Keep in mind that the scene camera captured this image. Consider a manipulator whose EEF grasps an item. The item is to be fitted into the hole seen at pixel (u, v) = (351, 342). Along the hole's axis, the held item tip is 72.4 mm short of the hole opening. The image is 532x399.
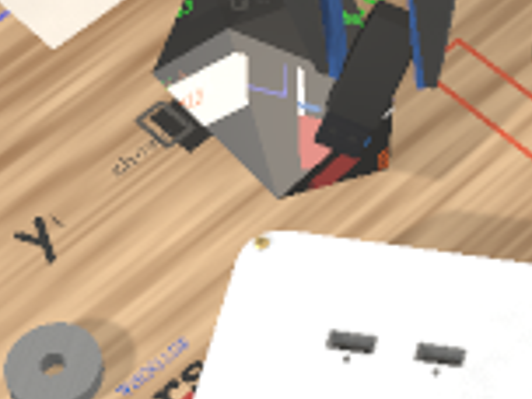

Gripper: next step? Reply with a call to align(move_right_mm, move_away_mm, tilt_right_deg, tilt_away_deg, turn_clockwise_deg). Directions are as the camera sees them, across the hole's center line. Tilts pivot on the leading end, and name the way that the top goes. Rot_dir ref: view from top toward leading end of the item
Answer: align(-3.0, -10.3, -27, -11, 0)
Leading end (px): [336, 146]
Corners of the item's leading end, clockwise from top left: [315, 132], [359, 150], [356, 161], [312, 142]
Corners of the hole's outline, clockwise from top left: [330, 330], [376, 337], [372, 353], [326, 347]
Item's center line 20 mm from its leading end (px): [365, 87]
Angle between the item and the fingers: 28.9 degrees
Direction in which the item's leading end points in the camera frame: [-0.39, 0.81, 0.44]
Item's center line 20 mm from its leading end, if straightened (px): [329, 97]
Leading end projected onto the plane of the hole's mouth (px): [357, 308]
